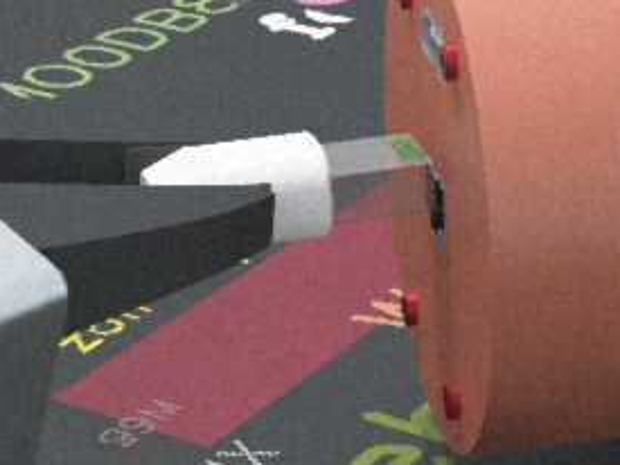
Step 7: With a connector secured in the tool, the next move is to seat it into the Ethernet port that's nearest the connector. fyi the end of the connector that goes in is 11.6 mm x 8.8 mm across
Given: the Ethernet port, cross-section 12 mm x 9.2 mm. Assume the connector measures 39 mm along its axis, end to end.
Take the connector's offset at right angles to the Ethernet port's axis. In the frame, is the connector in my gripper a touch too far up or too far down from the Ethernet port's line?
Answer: up

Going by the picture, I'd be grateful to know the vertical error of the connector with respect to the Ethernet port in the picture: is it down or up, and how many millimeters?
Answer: Up, 4.1 mm

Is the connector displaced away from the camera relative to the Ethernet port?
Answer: No

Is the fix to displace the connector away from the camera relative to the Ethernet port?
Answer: Yes

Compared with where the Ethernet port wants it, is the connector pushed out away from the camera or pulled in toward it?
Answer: Pulled in

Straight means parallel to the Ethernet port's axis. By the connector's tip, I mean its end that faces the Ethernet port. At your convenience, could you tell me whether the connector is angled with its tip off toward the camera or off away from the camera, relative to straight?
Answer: Away

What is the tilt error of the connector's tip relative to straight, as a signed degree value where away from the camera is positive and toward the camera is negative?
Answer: +5°

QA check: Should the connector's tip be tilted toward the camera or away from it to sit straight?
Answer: The tip should be tilted 5° toward the camera.

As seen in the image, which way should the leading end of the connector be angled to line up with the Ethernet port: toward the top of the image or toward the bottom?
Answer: bottom
